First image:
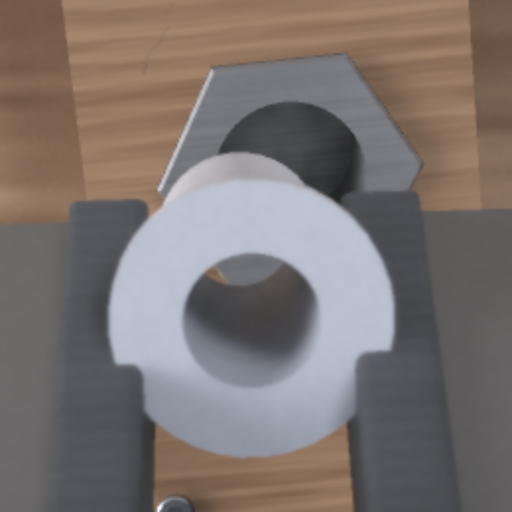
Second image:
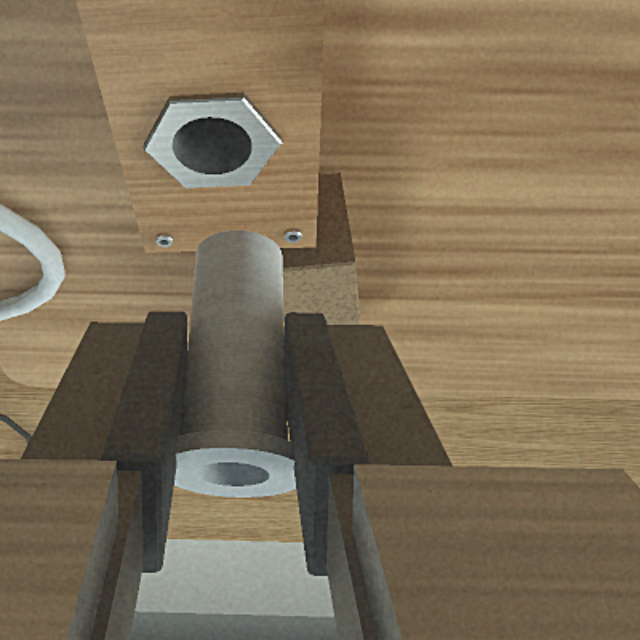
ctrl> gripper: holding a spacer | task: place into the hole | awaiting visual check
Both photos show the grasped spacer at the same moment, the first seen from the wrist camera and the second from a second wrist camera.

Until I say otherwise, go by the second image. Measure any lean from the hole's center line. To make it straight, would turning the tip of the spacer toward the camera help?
No
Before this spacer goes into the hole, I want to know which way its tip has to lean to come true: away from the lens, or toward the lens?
Away from the lens
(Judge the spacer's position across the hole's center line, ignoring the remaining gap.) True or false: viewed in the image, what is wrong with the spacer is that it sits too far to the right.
True
